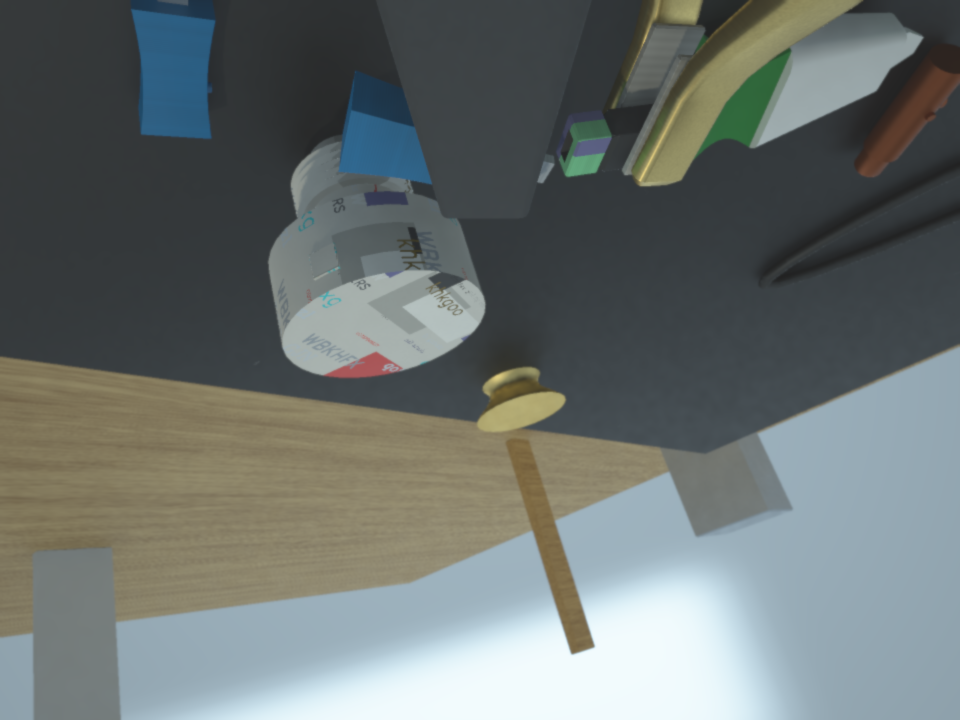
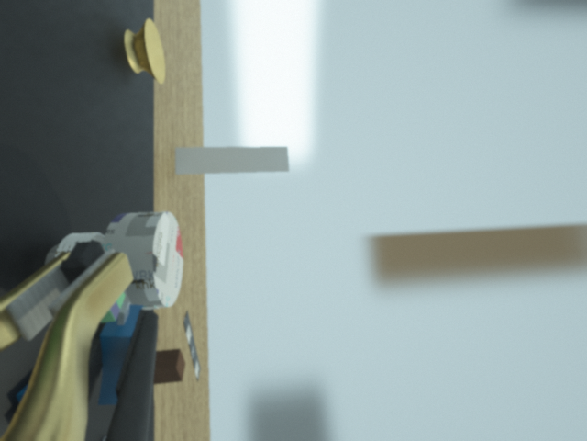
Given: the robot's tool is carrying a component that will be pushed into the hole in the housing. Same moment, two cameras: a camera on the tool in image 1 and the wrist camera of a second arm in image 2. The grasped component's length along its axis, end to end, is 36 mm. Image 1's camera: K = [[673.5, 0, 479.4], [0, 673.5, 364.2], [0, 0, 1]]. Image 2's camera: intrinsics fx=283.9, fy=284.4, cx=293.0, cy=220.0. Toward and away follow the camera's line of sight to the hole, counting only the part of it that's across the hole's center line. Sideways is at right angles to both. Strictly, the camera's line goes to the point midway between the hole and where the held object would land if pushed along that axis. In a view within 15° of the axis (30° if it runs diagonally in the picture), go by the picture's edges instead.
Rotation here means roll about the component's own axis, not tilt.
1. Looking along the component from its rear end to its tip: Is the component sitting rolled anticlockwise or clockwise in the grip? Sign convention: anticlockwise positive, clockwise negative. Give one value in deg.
0
